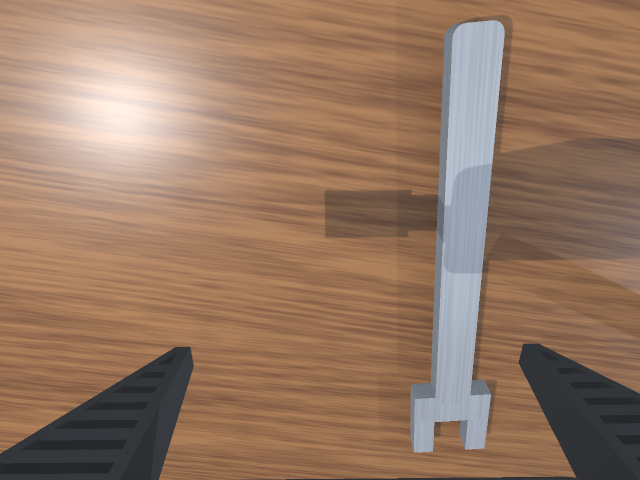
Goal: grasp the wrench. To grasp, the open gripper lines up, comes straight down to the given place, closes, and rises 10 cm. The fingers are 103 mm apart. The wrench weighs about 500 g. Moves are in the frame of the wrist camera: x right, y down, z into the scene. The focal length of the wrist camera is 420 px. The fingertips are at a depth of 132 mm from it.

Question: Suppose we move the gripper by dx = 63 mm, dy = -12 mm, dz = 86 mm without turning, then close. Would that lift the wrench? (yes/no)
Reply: yes

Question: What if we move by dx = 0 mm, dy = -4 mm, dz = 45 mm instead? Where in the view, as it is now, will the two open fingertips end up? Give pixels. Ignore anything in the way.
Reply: (224, 318) and (469, 315)

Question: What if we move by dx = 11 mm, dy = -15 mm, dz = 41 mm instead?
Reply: (249, 292) and (500, 289)
